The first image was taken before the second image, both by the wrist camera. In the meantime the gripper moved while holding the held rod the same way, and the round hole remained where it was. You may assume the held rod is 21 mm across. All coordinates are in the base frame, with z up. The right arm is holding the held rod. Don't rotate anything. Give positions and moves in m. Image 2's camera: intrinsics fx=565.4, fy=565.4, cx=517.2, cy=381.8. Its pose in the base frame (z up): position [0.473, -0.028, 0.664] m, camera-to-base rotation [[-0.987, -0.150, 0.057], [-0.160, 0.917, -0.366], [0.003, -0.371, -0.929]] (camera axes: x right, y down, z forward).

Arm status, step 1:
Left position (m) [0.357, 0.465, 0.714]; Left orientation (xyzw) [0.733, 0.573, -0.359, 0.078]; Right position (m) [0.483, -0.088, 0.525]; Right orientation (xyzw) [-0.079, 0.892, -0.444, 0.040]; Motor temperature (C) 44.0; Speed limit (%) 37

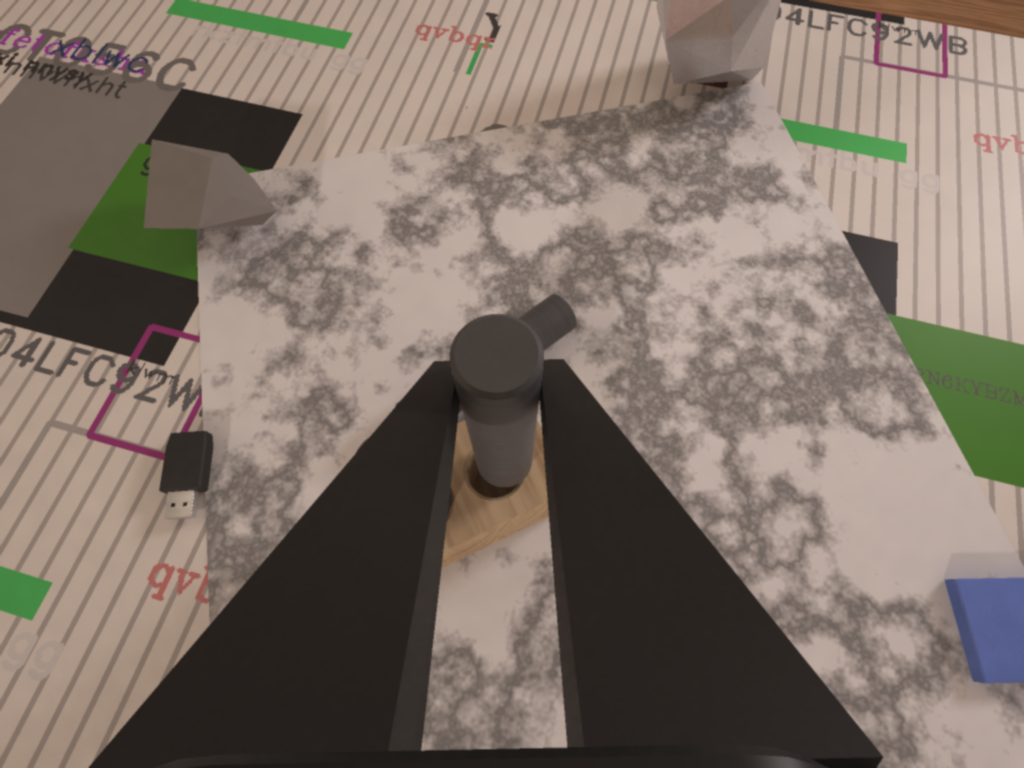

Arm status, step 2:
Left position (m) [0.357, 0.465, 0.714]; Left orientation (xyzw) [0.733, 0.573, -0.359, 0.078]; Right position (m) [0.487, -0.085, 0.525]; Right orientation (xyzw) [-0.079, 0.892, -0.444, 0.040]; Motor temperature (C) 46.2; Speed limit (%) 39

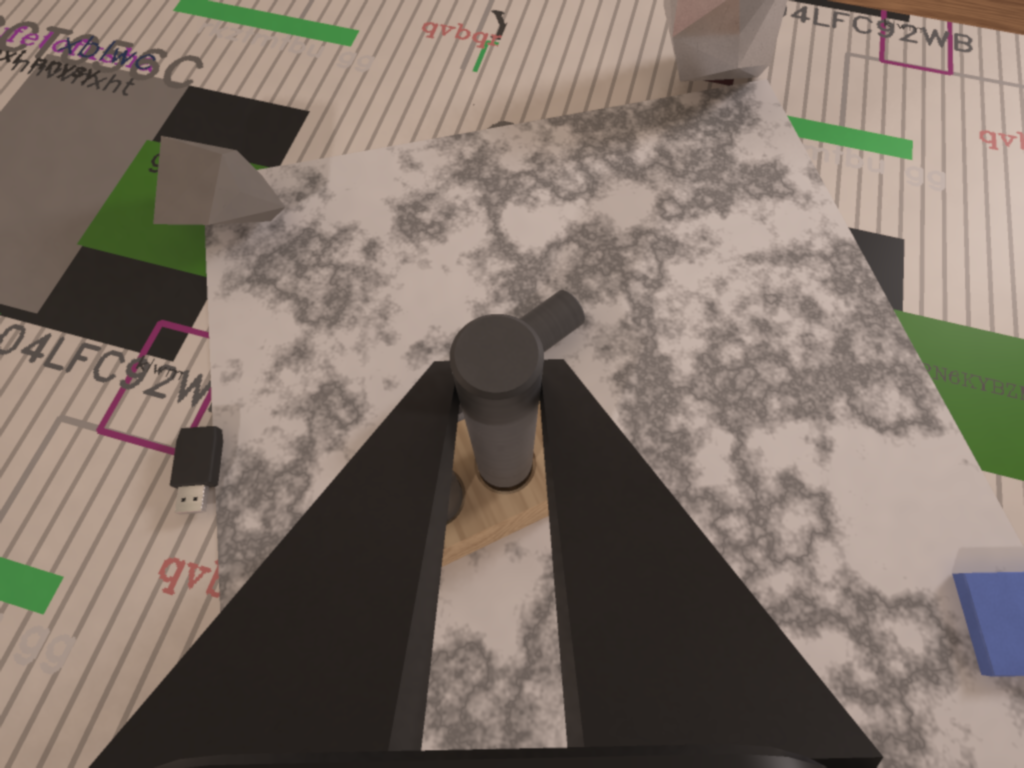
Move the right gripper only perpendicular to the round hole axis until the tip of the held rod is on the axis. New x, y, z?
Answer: [0.487, -0.085, 0.525]
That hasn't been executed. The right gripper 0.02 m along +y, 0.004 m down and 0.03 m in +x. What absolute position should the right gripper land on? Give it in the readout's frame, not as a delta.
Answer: [0.517, -0.065, 0.521]
